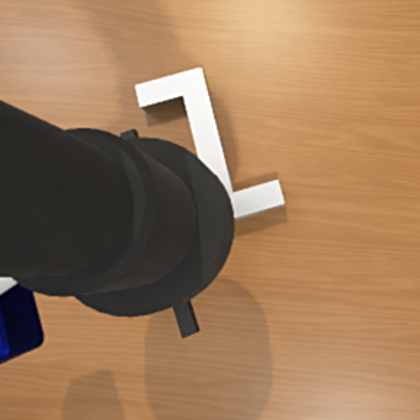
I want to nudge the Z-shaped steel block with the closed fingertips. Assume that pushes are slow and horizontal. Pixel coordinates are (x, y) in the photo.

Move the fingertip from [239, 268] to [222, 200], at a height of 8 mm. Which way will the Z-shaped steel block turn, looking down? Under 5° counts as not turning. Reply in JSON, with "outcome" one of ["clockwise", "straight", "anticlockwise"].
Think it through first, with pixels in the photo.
In the photo, it goes mostly up.
The center of mass is at [209, 145].
The push's line passes through the center of mass.
Pushing up, through the center of mass, slides it with almost no turn.
Answer: {"outcome": "straight"}
